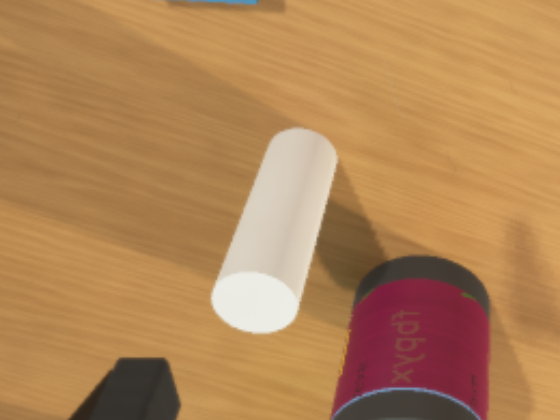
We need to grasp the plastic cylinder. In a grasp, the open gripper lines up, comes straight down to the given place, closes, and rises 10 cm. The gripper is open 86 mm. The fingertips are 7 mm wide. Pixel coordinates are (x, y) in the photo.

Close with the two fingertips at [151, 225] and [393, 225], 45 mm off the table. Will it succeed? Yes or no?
Yes
